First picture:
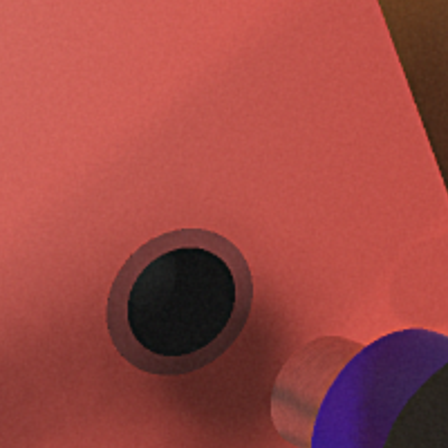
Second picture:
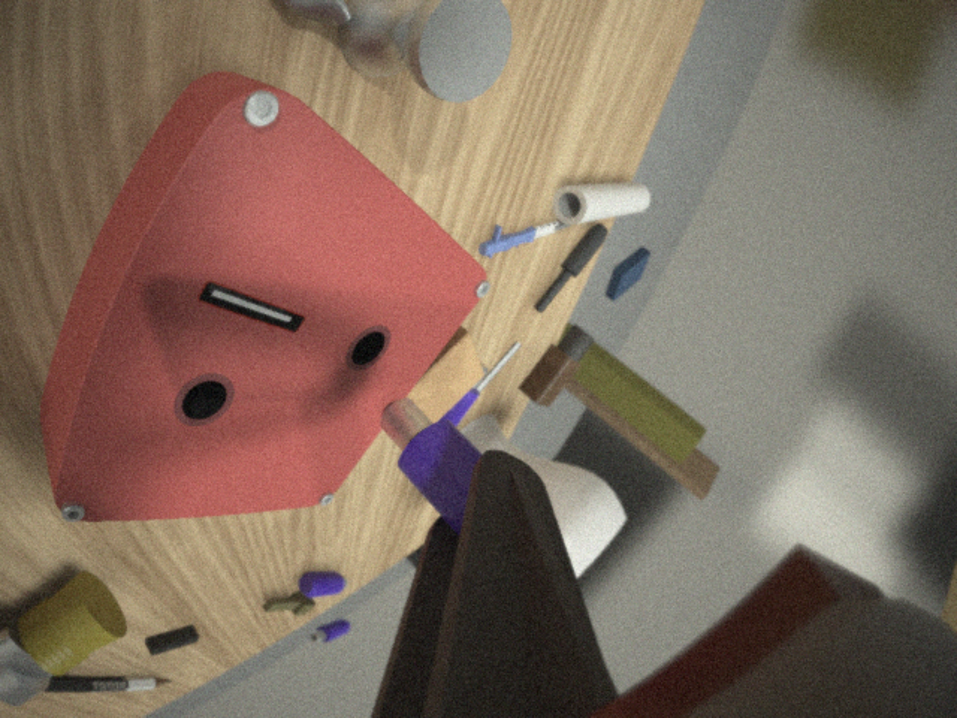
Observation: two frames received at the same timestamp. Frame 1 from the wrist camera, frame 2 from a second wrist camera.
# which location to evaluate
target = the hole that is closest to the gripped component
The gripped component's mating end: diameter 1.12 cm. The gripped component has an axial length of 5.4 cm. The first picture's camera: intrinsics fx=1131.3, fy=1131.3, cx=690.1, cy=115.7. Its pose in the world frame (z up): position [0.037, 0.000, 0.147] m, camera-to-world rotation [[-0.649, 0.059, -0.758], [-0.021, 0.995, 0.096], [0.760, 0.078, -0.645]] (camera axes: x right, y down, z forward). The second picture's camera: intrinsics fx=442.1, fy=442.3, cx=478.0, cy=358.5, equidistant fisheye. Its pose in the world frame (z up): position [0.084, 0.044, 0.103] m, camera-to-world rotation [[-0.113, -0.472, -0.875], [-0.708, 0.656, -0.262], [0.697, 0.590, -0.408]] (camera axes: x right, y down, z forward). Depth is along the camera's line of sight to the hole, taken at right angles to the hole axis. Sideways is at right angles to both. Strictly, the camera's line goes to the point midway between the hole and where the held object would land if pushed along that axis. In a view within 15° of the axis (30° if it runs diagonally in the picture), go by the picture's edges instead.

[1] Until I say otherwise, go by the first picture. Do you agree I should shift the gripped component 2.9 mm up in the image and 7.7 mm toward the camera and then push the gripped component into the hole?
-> Yes. It's already straight, so go ahead.
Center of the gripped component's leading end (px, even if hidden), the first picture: x=312, y=386
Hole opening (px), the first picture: x=183, y=301
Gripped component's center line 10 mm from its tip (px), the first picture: x=371, y=413
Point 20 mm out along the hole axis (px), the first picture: x=282, y=340
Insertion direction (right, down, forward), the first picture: [-0.76, -0.08, 0.64]
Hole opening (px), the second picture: x=368, y=348
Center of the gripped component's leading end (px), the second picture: x=392, y=409
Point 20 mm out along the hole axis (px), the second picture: x=413, y=393
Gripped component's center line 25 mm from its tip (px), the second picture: x=453, y=475
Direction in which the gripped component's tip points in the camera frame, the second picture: [-0.68, -0.62, 0.40]
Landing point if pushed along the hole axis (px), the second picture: x=357, y=371
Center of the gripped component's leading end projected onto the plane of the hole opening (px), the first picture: x=229, y=351
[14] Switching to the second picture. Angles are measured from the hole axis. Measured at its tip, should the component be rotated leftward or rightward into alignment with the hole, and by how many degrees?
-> Leftward, 2°
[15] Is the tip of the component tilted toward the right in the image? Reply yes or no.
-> yes
